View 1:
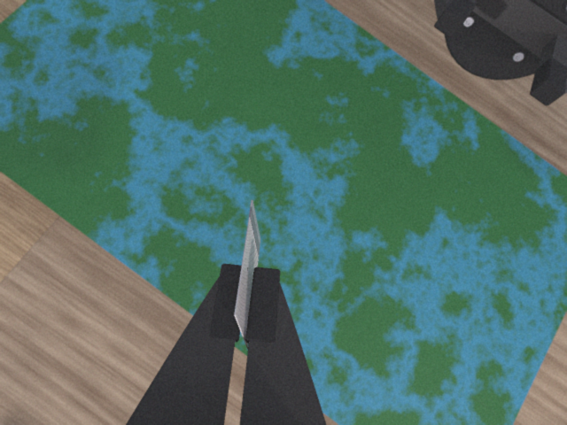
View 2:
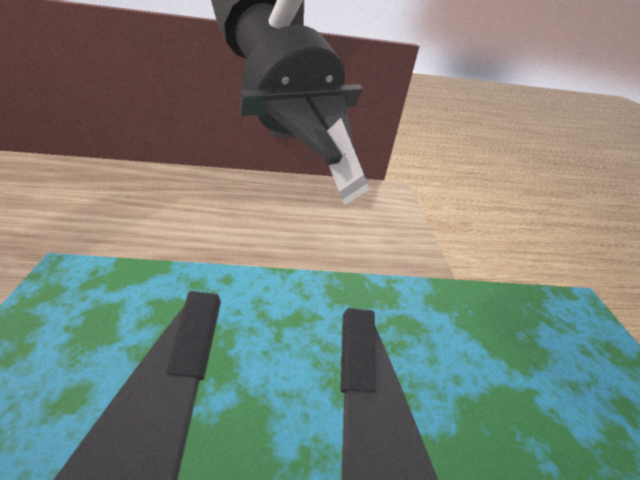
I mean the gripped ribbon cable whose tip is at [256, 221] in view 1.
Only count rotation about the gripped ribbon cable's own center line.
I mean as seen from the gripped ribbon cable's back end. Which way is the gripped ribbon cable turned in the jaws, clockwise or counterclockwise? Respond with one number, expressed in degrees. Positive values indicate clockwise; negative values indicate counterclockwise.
-13

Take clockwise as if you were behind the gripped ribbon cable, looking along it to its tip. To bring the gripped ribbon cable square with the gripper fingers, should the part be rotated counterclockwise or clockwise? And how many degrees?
Clockwise, 13°

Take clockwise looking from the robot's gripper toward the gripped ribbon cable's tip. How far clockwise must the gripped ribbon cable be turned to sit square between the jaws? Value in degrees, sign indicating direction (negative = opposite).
13

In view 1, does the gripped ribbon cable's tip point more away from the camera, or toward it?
Away
